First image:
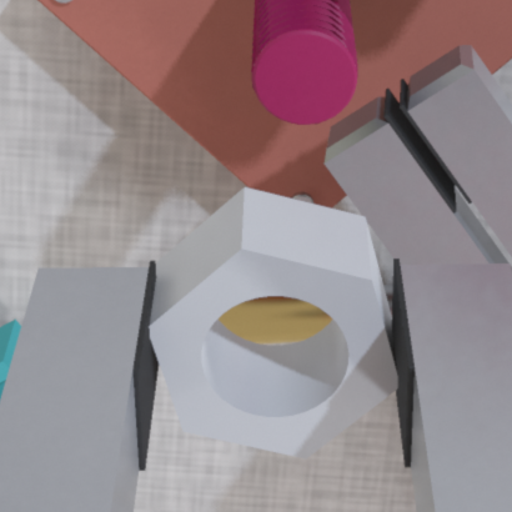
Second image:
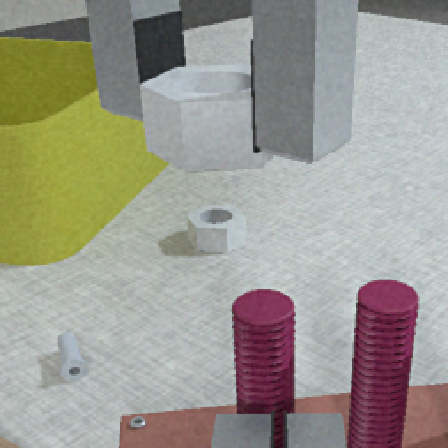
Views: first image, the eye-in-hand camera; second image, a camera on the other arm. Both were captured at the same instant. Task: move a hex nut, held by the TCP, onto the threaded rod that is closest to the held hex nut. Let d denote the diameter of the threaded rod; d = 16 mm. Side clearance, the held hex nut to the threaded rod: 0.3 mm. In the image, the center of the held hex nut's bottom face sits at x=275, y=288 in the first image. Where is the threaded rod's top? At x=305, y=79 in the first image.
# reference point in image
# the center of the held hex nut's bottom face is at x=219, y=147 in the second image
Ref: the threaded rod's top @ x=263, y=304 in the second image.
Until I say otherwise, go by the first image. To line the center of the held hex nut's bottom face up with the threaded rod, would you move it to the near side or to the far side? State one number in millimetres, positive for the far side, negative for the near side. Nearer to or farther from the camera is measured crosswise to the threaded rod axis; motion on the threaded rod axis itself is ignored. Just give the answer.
-8.1
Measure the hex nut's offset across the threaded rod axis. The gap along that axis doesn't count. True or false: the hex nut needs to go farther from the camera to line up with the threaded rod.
False
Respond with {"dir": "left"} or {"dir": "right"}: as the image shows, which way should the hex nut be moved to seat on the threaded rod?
{"dir": "right"}
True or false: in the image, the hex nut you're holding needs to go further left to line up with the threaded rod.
False
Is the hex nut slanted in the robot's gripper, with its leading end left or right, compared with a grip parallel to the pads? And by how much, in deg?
0°
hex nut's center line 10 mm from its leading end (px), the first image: x=275, y=338
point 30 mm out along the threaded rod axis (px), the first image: x=308, y=181
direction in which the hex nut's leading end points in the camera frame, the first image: [-0.01, -0.40, 0.92]
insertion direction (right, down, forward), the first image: [-0.01, -0.40, 0.92]
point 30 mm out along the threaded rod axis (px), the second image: x=260, y=191
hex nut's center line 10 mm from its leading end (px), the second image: x=217, y=99
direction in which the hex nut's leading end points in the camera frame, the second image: [0.00, 0.84, 0.54]
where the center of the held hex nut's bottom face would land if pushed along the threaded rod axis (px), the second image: x=228, y=314
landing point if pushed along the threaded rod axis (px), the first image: x=276, y=129
